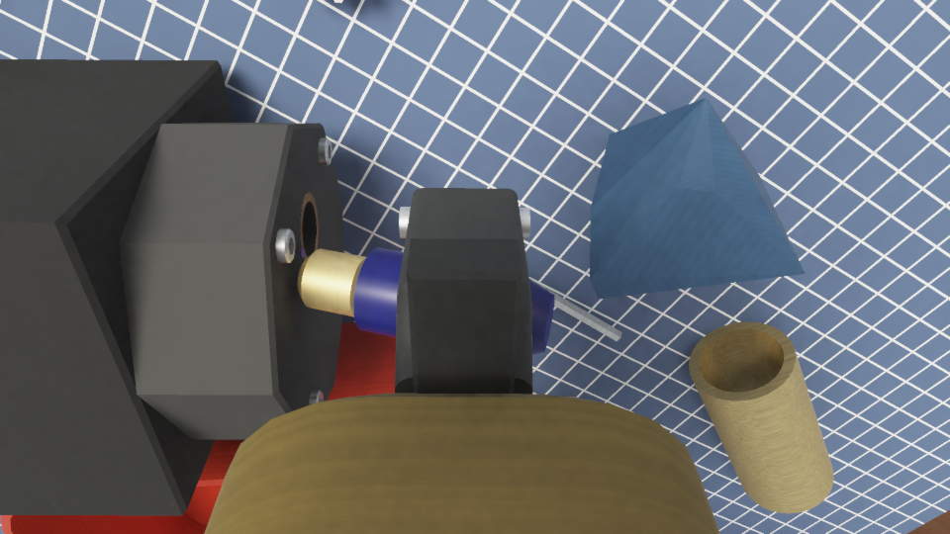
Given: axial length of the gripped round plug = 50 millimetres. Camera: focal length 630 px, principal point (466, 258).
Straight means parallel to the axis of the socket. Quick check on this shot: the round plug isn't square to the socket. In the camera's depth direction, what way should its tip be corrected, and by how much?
Toward the camera, 13°

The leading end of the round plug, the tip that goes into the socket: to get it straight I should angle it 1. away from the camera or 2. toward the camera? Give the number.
2

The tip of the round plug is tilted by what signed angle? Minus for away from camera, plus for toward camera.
-13°

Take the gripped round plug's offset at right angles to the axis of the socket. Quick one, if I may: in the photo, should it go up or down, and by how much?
Up, 10.1 mm

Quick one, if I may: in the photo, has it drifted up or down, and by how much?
Down, 10.1 mm

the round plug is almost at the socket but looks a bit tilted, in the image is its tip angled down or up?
its tip is angled up.

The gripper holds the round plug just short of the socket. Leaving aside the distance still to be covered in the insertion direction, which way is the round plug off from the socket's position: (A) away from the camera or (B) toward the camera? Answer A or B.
B

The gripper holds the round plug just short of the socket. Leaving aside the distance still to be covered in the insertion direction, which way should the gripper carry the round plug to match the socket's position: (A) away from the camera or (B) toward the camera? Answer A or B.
A

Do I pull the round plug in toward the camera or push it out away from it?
Push it out away from the camera, 12.9 mm.
